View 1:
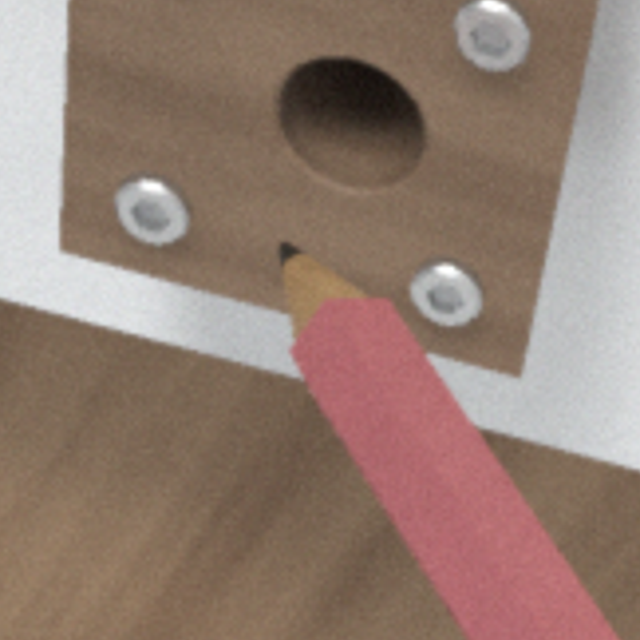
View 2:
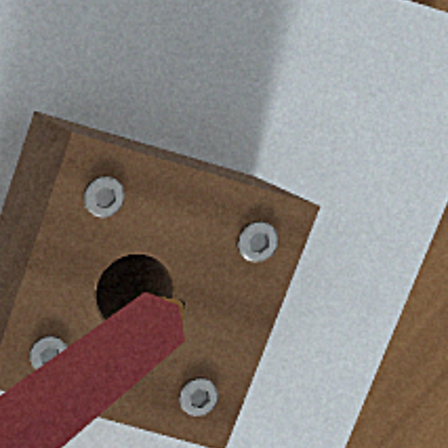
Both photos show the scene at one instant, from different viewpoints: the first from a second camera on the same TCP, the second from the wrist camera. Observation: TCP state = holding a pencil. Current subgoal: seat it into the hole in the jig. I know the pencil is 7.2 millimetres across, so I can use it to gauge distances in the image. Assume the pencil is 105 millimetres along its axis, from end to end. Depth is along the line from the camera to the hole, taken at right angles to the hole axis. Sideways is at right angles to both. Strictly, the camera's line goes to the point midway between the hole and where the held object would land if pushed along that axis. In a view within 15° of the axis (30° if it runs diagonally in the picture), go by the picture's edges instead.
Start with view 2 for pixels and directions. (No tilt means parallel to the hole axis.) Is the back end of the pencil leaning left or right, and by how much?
Left, 30°
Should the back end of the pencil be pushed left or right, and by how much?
Right, 30°
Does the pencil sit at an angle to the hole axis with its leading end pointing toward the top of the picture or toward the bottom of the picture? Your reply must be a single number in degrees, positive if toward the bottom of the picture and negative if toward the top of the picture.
-1
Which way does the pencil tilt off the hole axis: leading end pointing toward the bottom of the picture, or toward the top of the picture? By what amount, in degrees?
up, 1 degree
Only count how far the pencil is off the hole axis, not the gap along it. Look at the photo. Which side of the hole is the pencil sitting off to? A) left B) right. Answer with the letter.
B
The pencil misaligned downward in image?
No
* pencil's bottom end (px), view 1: (284, 246)
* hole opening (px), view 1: (351, 127)
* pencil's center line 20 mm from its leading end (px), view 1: (410, 440)
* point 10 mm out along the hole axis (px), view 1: (323, 227)
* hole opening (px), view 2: (135, 293)
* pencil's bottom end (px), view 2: (181, 303)
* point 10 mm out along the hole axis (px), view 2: (157, 312)
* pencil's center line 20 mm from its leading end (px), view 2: (123, 349)
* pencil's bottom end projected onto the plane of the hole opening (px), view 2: (157, 283)
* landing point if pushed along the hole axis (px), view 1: (314, 142)
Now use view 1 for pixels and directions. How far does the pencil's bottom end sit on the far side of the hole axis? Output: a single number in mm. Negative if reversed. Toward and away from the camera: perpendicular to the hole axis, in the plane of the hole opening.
1.9
